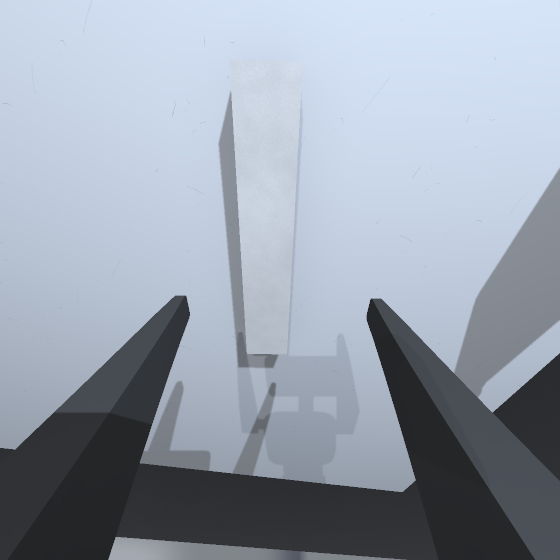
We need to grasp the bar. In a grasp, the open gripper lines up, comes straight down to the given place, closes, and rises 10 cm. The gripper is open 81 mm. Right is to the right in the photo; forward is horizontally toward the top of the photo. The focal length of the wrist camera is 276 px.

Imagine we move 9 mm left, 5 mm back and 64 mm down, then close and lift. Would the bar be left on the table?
Yes

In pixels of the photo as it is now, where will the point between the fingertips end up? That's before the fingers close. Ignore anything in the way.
(265, 251)

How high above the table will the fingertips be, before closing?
27 mm

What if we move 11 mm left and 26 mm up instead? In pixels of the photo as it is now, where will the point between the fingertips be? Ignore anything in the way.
(247, 348)

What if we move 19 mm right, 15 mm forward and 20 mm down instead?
(317, 256)

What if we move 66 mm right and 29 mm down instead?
(402, 273)

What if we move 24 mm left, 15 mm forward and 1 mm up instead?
(221, 279)

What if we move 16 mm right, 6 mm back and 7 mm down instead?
(312, 307)

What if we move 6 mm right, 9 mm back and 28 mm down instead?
(289, 288)

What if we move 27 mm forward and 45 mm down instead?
(279, 214)

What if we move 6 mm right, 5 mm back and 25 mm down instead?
(289, 283)
